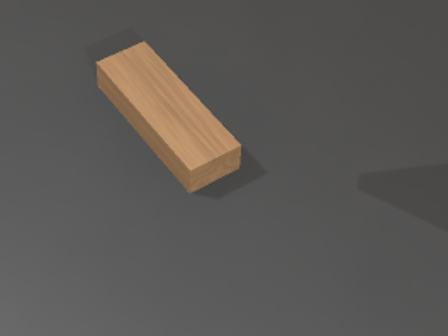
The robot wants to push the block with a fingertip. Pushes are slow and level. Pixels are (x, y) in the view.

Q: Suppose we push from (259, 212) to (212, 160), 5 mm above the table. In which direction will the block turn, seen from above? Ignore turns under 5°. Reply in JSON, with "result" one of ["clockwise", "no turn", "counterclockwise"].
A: {"result": "no turn"}
